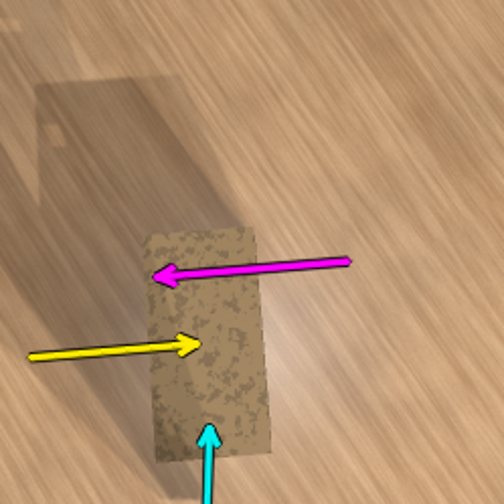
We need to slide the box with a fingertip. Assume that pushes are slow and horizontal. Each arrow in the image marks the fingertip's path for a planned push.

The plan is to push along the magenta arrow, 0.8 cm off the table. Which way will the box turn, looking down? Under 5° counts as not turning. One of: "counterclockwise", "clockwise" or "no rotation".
counterclockwise
